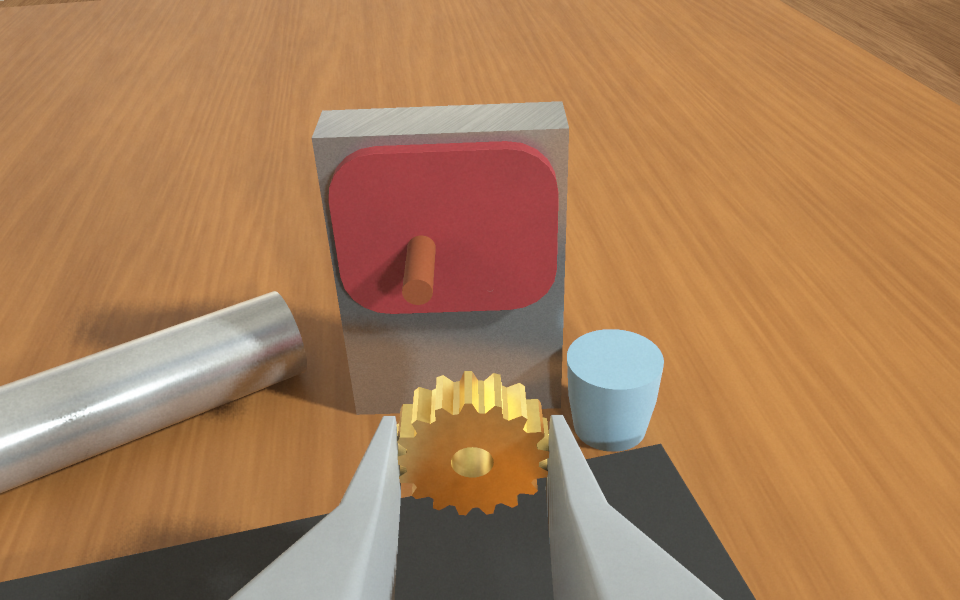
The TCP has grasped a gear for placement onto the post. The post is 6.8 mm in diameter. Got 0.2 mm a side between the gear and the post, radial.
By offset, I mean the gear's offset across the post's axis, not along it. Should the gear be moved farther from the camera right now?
Yes
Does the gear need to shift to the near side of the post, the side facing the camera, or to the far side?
far
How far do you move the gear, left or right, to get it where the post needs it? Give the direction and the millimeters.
11.9 mm left
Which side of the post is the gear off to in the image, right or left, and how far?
Right, 11.9 mm
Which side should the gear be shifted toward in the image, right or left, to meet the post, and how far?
Left, 11.9 mm
